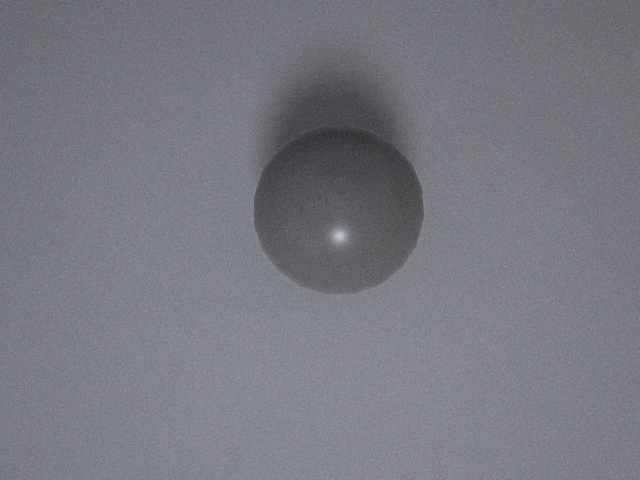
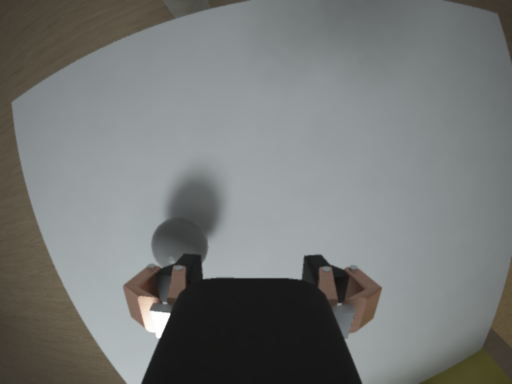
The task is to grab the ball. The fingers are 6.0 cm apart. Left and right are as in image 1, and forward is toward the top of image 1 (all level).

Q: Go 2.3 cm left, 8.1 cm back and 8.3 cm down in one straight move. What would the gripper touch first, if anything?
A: Nothing
